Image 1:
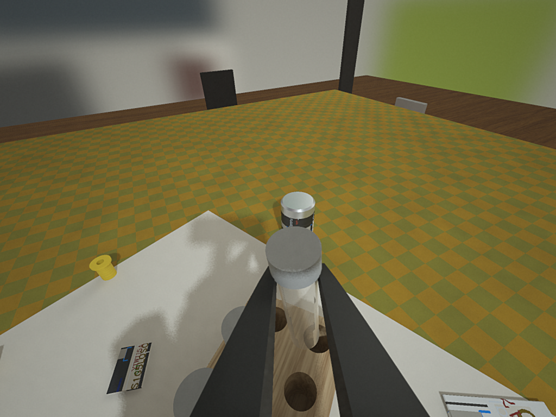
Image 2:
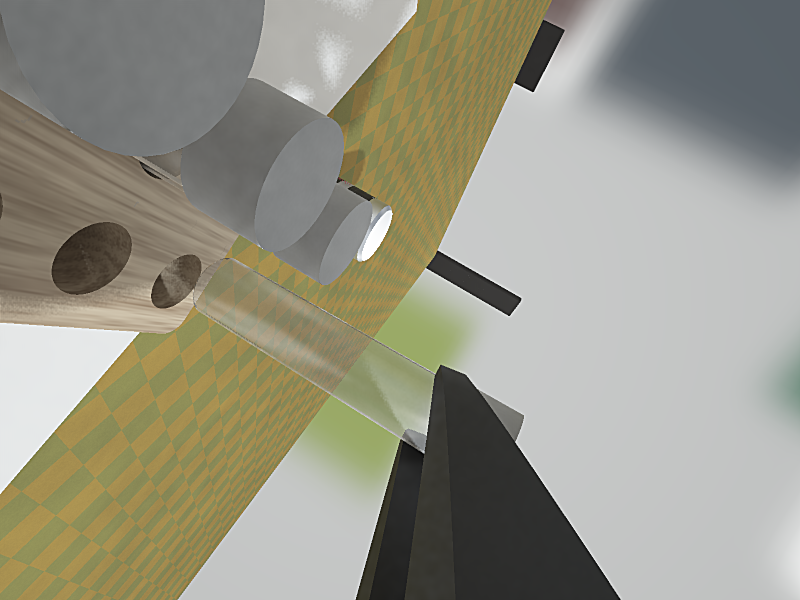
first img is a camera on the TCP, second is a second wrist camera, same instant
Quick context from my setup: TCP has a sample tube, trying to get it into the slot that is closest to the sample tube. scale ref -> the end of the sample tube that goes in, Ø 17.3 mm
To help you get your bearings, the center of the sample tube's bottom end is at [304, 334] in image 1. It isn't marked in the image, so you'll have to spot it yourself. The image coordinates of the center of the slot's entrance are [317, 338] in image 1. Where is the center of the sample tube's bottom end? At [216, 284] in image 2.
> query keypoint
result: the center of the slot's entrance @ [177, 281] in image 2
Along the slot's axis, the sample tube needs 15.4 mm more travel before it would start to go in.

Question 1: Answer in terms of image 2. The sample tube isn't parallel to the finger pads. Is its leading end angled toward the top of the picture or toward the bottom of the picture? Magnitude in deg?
2° down
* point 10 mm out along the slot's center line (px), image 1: [318, 330]
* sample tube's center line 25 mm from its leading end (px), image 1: [302, 317]
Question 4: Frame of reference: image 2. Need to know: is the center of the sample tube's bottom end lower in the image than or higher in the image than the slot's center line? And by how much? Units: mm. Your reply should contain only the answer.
5 mm higher
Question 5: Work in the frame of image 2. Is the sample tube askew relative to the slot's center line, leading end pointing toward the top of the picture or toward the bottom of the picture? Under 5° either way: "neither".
neither
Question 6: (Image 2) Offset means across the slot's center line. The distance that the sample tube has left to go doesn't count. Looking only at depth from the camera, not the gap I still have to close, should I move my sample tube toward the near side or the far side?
Toward the far side.
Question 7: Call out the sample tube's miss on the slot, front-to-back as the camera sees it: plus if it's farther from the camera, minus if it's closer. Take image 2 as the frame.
-9 mm
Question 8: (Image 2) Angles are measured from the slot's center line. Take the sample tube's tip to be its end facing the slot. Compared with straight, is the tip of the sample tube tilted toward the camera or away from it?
The tip is tilted 8° away from the camera.
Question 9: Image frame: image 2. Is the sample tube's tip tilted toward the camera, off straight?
No.
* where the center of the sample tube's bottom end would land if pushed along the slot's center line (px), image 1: [303, 345]
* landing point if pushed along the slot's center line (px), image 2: [172, 257]
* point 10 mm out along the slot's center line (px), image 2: [204, 298]
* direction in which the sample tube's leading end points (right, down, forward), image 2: [-0.85, -0.45, 0.26]
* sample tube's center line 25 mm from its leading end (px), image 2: [286, 326]
